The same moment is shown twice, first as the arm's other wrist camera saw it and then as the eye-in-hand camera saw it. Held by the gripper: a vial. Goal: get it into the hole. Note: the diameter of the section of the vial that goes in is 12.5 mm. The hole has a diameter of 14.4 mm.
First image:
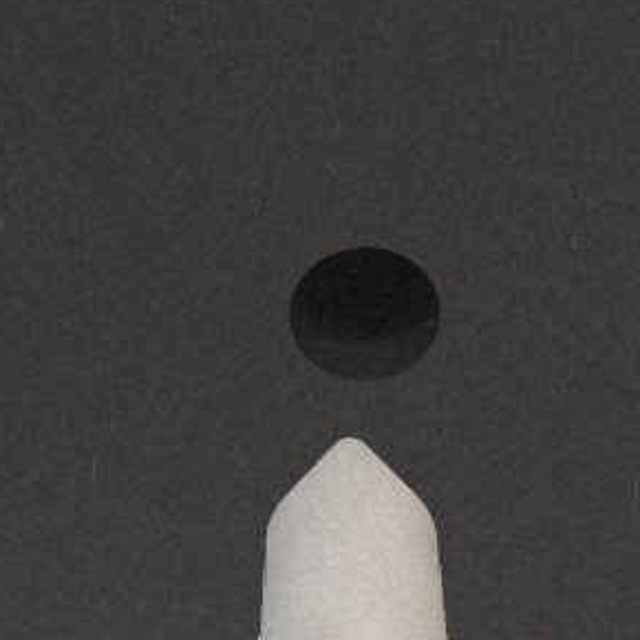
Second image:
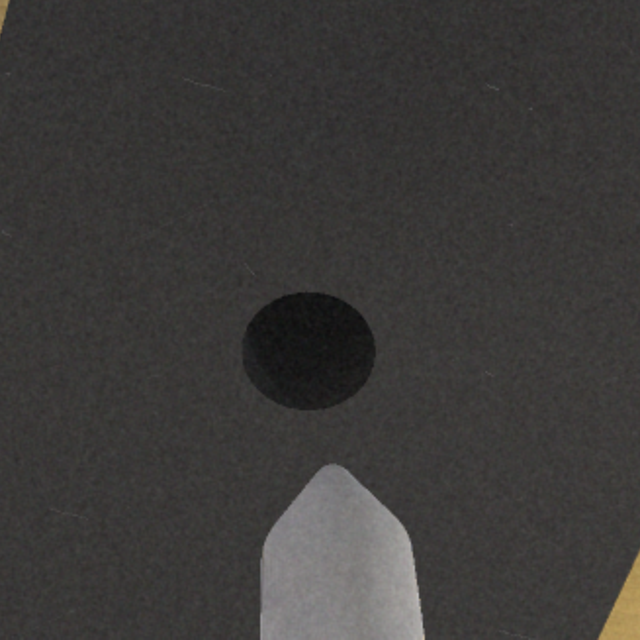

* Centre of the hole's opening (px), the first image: (365, 314)
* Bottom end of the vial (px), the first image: (350, 454)
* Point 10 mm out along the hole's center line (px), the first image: (370, 373)
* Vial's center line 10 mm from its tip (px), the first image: (351, 533)
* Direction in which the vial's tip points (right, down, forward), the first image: [0.03, -0.29, 0.96]
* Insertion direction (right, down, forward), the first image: [0.00, -0.32, 0.95]
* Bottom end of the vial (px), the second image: (332, 479)
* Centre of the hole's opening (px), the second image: (308, 352)
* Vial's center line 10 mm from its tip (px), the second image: (336, 550)
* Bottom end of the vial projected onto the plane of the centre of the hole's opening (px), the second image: (332, 338)
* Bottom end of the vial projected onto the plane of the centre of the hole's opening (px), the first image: (340, 296)
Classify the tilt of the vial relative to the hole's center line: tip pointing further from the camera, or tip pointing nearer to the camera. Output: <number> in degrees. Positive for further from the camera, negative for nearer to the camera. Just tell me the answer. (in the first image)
2
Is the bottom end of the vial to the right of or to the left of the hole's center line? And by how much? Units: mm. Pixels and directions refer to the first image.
2.2 mm left
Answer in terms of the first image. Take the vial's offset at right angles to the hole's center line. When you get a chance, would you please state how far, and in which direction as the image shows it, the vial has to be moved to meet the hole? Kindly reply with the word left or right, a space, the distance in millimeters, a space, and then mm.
right 2.2 mm
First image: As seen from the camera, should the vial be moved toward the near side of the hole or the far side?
far
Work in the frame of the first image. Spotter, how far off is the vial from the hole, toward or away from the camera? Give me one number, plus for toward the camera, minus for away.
+2.1 mm
